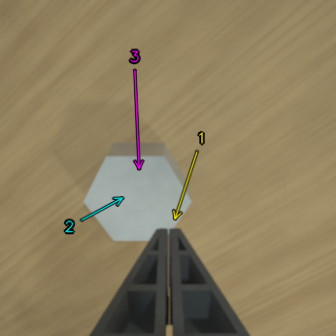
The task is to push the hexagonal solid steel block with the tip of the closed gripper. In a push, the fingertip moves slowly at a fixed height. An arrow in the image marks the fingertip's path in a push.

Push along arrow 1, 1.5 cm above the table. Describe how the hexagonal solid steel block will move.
It slides, and turns clockwise by about 35° (seen from above).
